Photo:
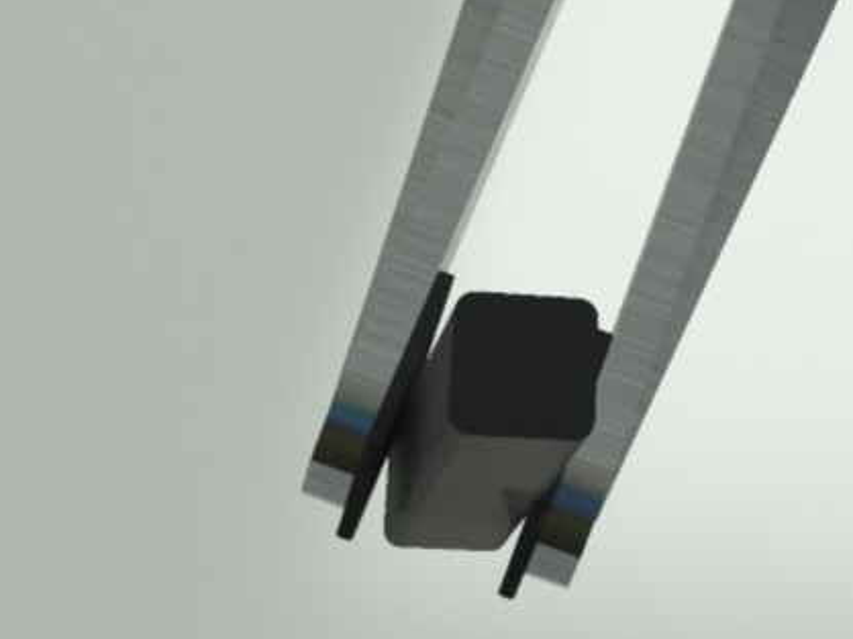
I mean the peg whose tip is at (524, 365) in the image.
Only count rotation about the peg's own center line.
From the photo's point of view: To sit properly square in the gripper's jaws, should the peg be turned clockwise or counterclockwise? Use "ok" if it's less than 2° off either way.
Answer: clockwise
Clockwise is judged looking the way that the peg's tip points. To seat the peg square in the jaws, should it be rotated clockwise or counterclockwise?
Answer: counterclockwise
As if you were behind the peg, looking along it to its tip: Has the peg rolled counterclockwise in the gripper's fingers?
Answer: no
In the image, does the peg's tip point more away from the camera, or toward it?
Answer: toward
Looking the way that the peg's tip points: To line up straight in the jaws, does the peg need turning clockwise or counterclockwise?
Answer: counterclockwise
